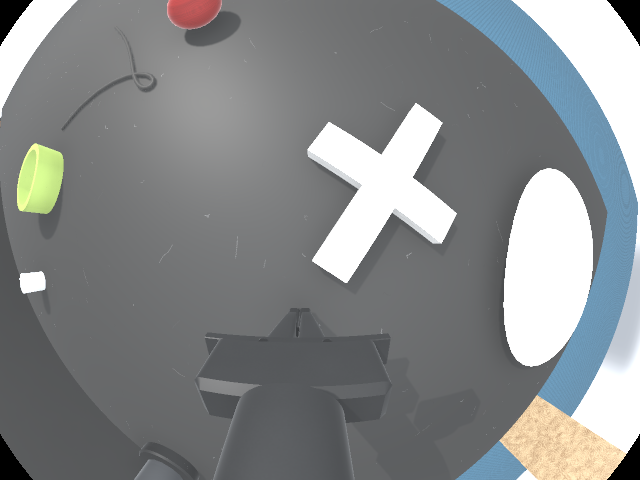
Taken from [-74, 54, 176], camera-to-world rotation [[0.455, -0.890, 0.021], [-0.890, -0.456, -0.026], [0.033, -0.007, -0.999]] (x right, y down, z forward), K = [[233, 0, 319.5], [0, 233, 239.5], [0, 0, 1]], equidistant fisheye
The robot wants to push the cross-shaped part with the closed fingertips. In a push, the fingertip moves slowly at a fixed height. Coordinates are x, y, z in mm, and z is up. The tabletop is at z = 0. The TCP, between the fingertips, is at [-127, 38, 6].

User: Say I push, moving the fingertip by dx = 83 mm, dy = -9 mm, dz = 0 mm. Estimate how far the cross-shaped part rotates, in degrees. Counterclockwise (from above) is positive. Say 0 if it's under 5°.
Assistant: 0

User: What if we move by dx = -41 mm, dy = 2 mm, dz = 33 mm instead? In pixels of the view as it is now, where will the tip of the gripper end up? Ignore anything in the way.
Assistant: [269, 374]

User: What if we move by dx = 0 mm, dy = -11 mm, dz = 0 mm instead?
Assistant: [313, 319]

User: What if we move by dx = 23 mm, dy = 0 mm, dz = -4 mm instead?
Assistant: [313, 285]
